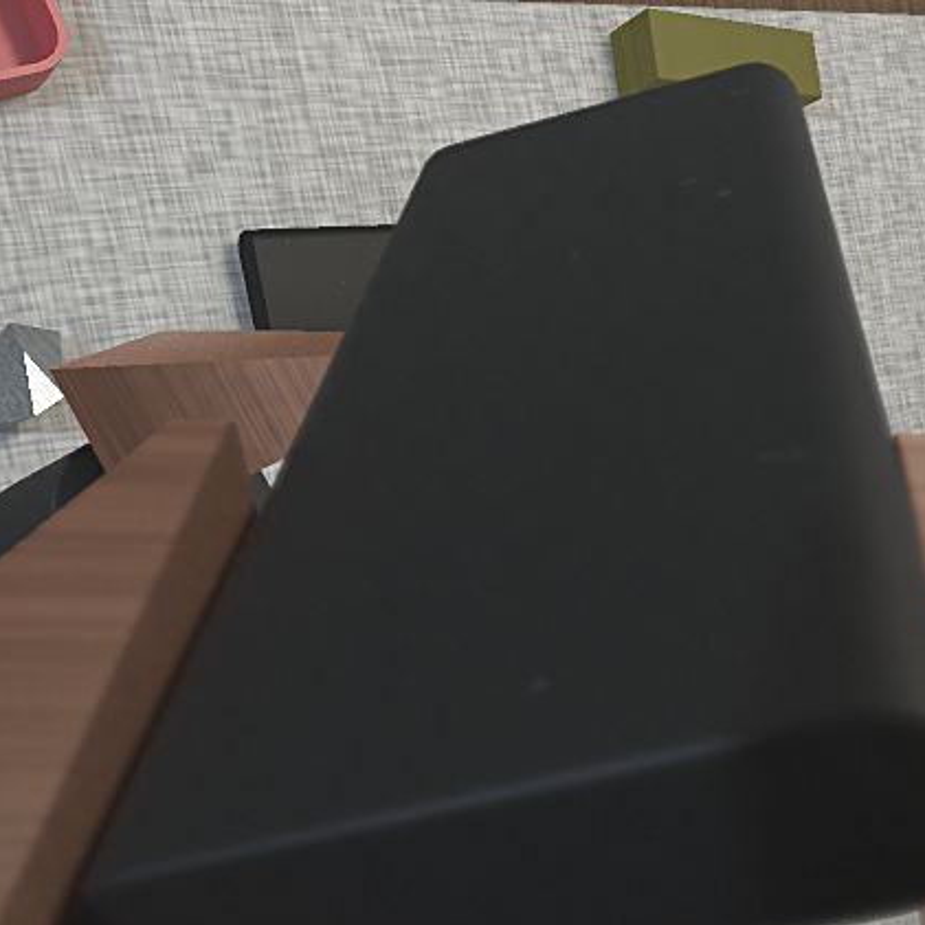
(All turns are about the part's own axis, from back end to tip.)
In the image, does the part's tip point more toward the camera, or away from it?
Away
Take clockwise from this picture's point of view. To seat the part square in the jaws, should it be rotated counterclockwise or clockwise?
Clockwise
